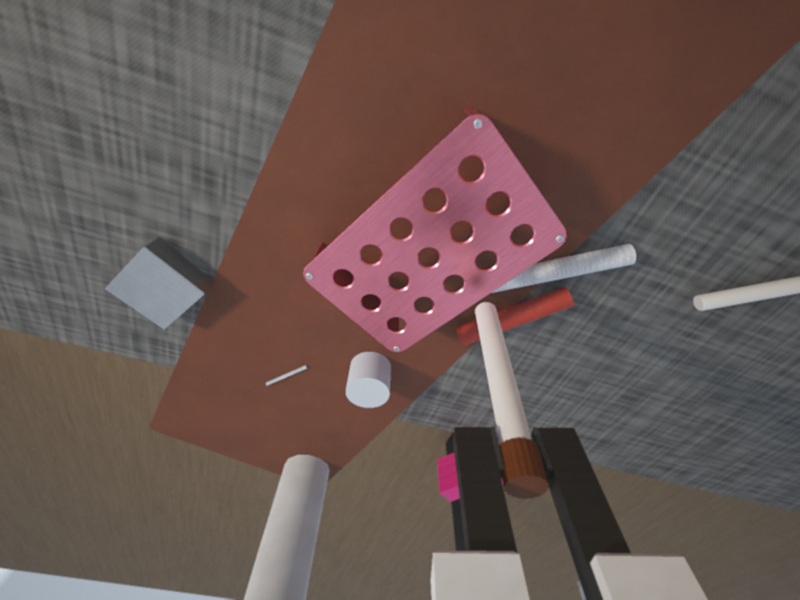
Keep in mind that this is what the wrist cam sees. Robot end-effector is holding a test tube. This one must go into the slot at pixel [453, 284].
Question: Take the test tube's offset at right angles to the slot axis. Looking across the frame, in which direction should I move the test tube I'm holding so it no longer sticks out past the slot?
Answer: To the left.
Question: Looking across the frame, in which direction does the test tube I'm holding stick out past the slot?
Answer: To the right.
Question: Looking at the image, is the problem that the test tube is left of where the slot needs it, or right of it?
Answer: It's right of it.
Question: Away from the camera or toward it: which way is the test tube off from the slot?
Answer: away
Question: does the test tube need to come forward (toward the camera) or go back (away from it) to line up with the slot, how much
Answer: forward, 12 mm
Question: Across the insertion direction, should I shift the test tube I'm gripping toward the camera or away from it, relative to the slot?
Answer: I should shift it toward the camera.
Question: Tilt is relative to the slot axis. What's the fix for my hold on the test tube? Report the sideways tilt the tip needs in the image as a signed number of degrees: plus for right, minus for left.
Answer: -3°
